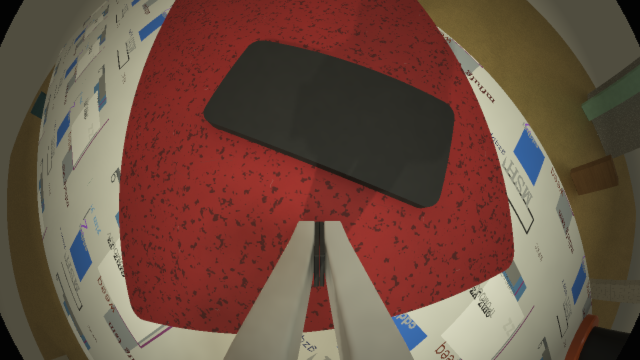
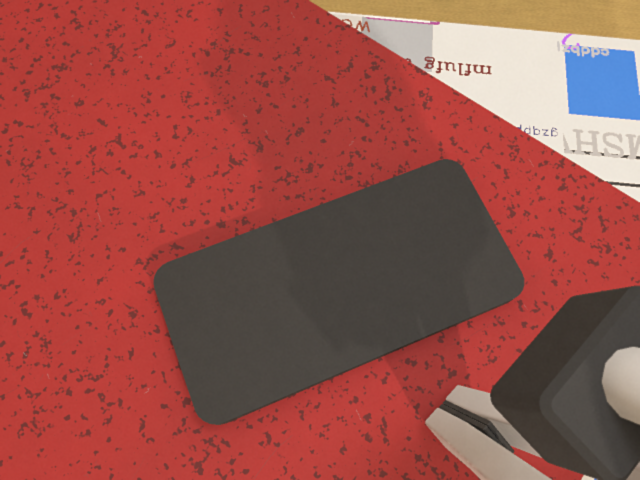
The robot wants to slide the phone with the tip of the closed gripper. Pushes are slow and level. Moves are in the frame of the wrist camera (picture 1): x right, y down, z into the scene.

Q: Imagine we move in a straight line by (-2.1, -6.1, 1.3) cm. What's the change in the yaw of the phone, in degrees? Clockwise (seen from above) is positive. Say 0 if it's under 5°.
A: 18

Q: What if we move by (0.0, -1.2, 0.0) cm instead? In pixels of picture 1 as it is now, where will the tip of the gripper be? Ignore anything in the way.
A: (319, 212)

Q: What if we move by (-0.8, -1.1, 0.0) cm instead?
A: (304, 214)

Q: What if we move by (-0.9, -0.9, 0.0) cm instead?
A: (302, 217)
